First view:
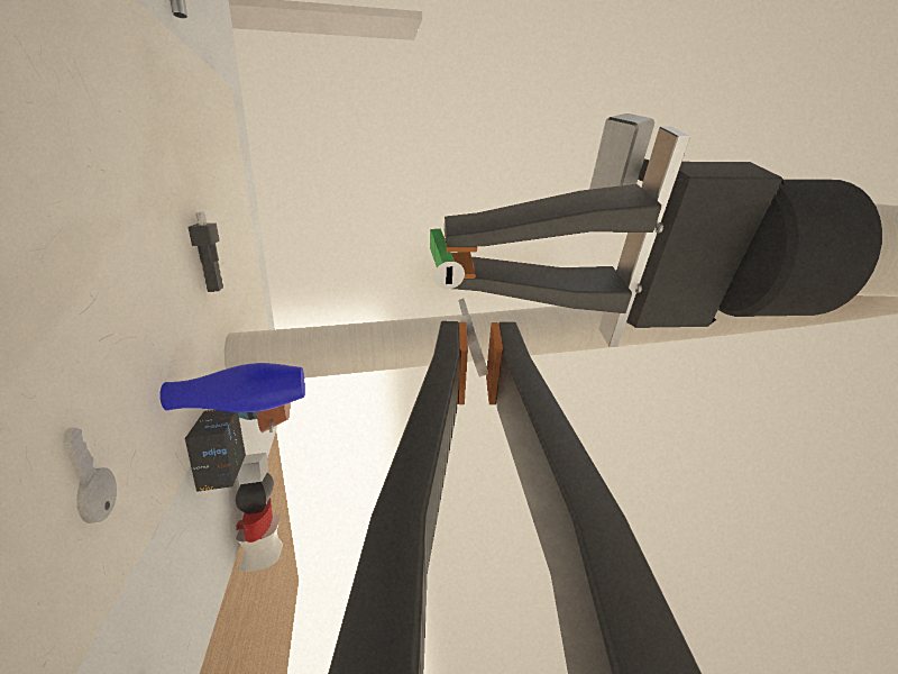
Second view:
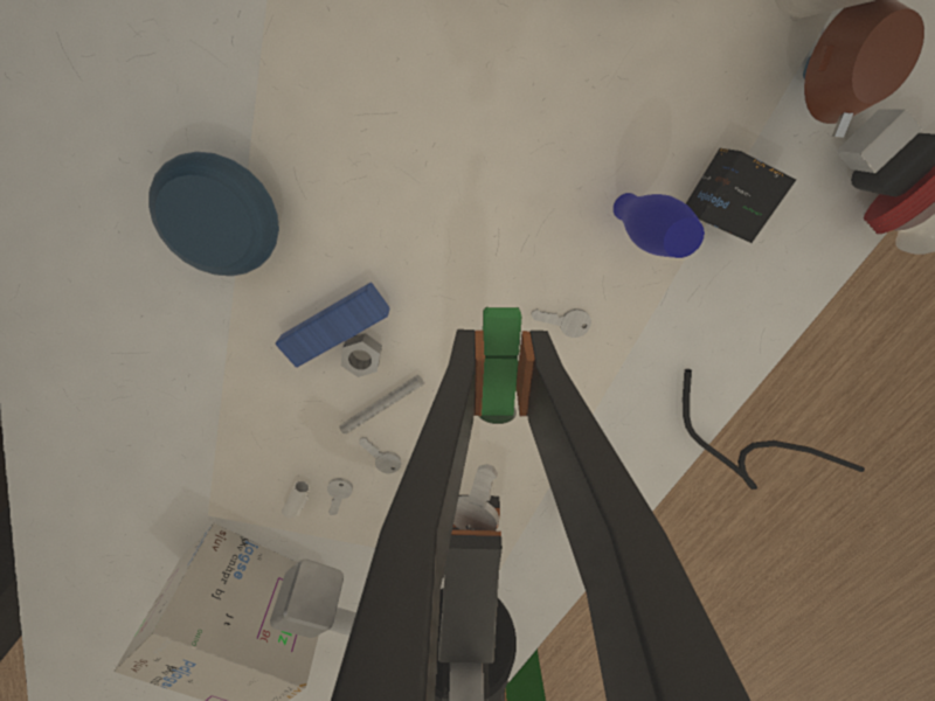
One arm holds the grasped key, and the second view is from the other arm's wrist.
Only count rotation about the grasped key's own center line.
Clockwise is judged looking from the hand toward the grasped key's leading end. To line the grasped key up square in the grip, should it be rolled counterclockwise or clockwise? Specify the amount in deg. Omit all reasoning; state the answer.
18.9 degrees clockwise
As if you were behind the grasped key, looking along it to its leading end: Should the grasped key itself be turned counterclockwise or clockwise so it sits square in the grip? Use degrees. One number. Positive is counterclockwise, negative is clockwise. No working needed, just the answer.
-18.9
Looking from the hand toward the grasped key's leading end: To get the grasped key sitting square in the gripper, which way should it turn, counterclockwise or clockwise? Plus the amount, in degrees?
18.9 degrees clockwise
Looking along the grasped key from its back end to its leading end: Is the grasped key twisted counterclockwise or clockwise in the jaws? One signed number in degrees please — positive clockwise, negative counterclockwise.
-18.9
